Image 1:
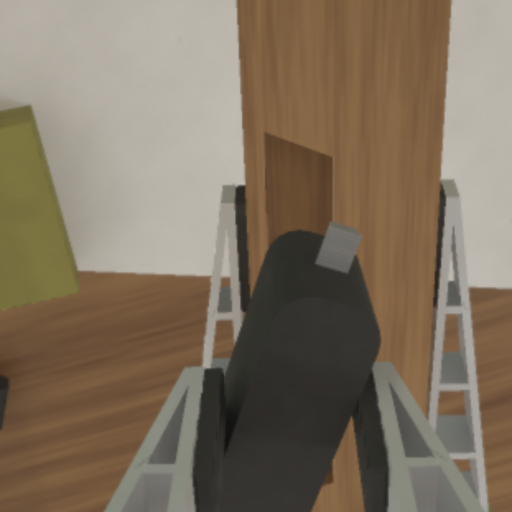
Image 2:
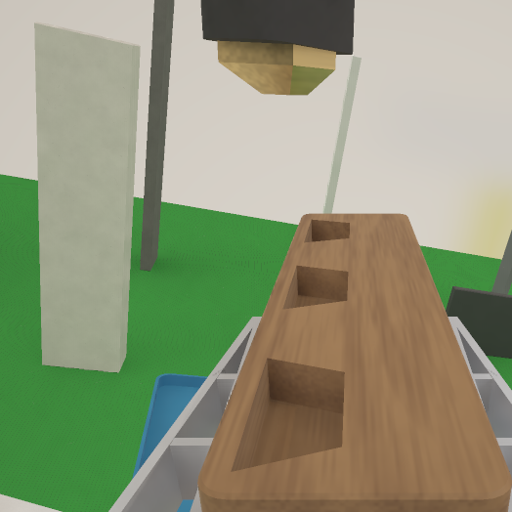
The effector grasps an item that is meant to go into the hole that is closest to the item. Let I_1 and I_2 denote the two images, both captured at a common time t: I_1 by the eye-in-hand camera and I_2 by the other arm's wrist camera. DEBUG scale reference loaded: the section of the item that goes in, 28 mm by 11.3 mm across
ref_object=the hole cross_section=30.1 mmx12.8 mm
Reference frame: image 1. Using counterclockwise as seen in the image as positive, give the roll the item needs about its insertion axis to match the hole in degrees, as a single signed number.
20

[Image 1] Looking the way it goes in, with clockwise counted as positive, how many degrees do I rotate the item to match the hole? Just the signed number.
-20

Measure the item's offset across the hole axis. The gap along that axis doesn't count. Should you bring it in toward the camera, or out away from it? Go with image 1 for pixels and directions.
In toward the camera

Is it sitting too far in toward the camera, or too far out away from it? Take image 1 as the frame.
Too far out away from it

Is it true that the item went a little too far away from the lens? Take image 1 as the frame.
Yes

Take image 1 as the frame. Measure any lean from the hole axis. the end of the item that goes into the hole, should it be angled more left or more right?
right

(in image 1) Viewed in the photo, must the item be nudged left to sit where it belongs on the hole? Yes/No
No
